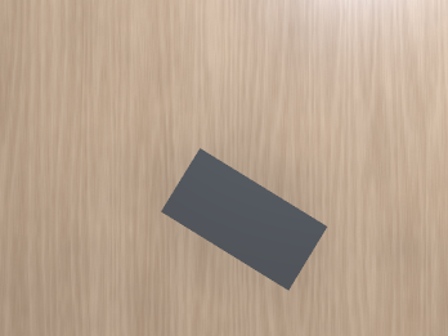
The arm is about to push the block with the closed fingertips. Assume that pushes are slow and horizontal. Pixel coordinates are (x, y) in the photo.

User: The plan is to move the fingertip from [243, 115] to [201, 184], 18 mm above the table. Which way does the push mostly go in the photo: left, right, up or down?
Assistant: down

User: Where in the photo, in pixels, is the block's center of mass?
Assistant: [241, 217]

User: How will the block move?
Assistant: It slides, and turns counterclockwise by about 25° (seen from above).
